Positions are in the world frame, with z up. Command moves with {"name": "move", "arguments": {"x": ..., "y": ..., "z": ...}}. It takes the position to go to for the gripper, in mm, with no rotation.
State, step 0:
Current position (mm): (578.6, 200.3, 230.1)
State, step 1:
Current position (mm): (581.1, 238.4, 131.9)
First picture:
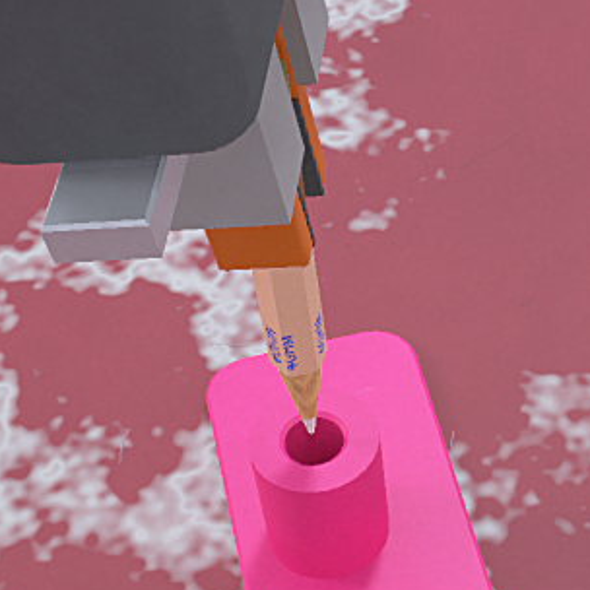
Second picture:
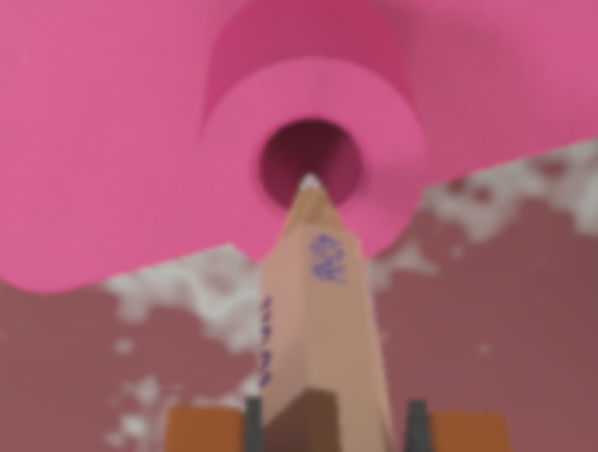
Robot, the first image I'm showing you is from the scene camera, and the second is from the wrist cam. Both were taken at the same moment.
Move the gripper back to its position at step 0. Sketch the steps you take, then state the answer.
Now at (581.1, 238.4, 131.9)
Move by (-2.5, -38.1, 98.2)
x: 581.1 - 2.5 = 578.6
y: 238.4 - 38.1 = 200.3
z: 131.9 + 98.2 = 230.1
So: {"name": "move", "arguments": {"x": 578.6, "y": 200.3, "z": 230.1}}

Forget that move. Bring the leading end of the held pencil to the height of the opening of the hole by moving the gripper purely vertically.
{"name": "move", "arguments": {"x": 581.1, "y": 238.4, "z": 129.8}}

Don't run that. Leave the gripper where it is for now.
{"name": "move", "arguments": {"x": 581.1, "y": 238.4, "z": 131.9}}
